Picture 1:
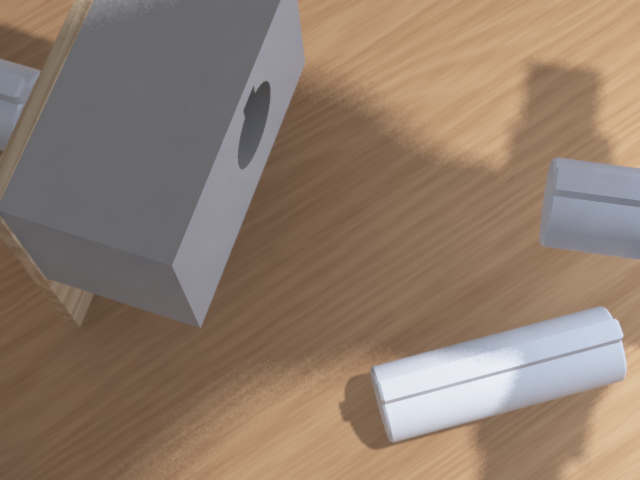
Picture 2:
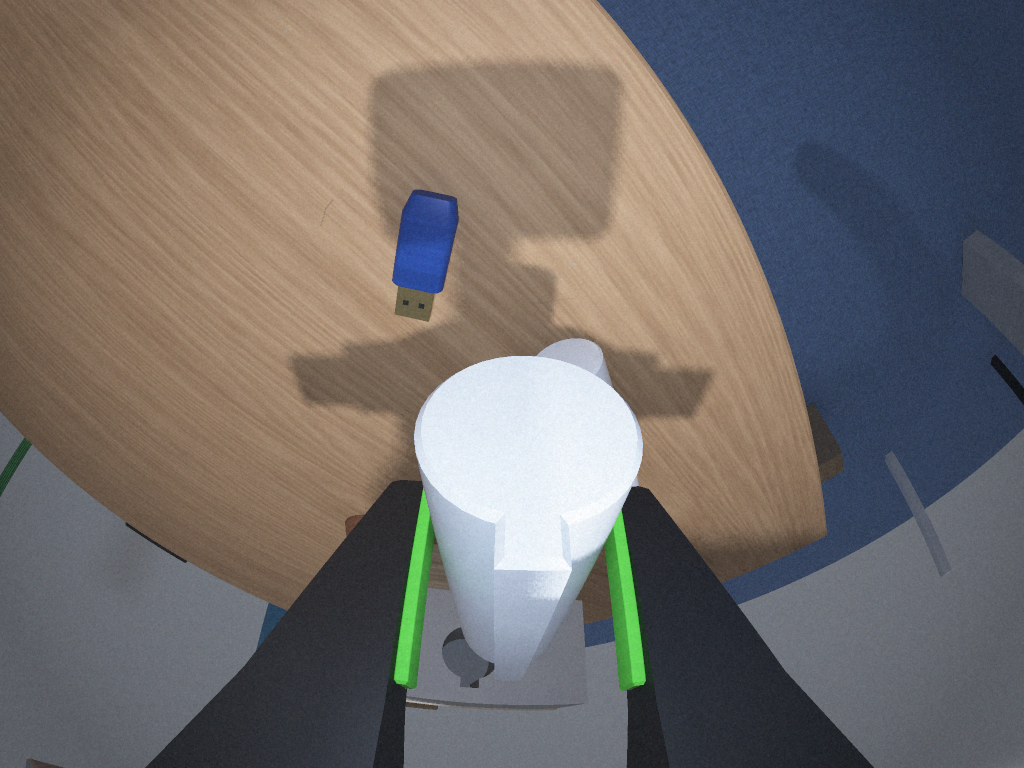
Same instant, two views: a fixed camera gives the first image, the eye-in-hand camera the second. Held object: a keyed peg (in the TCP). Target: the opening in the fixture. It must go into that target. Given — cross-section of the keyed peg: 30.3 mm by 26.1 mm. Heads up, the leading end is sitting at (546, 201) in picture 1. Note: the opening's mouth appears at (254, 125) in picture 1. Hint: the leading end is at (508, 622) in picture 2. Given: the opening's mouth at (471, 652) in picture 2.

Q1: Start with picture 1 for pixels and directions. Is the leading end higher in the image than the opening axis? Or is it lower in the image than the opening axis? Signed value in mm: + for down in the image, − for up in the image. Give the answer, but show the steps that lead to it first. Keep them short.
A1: Leading end at (546, 201), opening at (254, 125)
Gap along the axis ≈ 91.0 mm
Pushed straight in, it lands at (252, 115)
Its miss has a component of 9.3 px up in the image
Scale that way ≈ 3.3 px/mm
Offset = 9.3 / 3.3 = 2.8 mm
Answer: -2.8
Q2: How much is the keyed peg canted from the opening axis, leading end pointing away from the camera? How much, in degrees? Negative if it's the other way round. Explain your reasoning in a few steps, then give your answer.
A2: If it were straight, the keyed peg would be seen about 89° from end-on
It's seen about 94° from end-on
Its tail end leans 94 - 89 = 5° farther from the camera, so its leading end points closer to the camera
Answer: -5
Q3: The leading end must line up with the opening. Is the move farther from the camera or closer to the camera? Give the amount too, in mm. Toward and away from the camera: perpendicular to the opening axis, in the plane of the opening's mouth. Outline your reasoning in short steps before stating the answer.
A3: Leading end at (546, 201), opening at (254, 125)
Gap along the axis ≈ 91.0 mm
Pushed straight in, it lands at (252, 115)
Its miss has a component of 4.4 px closer to the camera
Scale that way ≈ 0.78 px/mm
Offset = 4.4 / 0.78 = 5.6 mm
Answer: Farther, 5.6 mm
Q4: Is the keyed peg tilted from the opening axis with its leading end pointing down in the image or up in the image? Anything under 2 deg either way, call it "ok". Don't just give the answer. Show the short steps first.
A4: Leading end at (546, 201)
20 mm back along its center line: (615, 210)
If it were straight, that would be at (613, 221)
The difference has a component of 10.6 px up in the image
At about 3.48 px/mm, that's 10.6 / 3.48 = 3.0 mm
Its tail end leans asin(3.0 / 20) = 9° that way, so its leading end points down in the image
Answer: Down
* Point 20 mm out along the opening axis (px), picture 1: (316, 143)
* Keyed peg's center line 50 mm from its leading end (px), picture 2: (517, 546)
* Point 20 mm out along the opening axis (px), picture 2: (476, 645)
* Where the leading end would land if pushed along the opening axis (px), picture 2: (469, 664)
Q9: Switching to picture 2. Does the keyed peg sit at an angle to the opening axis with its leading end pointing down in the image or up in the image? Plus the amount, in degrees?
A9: Down, 1 deg
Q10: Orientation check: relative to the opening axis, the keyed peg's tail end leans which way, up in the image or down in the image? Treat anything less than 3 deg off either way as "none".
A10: none
